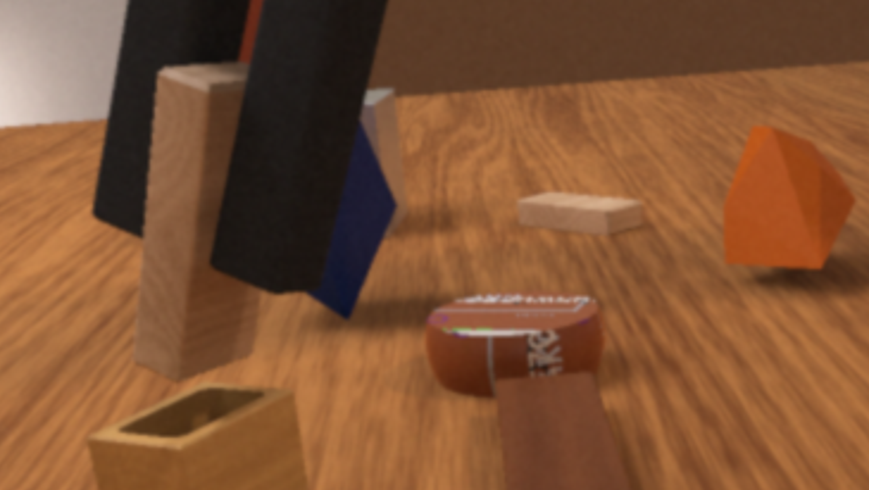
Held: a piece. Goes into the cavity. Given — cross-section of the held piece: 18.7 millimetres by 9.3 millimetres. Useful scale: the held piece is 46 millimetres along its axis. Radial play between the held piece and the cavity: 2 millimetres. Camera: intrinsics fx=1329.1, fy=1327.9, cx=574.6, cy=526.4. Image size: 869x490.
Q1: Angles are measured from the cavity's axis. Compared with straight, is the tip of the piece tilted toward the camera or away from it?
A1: The tip is tilted 10.0° away from the camera.
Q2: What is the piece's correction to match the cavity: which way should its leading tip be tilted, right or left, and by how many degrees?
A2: Right, 15.0 degrees
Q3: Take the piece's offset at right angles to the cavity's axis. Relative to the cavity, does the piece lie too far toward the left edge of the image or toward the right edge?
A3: It lies too far toward the right edge.
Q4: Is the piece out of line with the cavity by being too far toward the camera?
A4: No
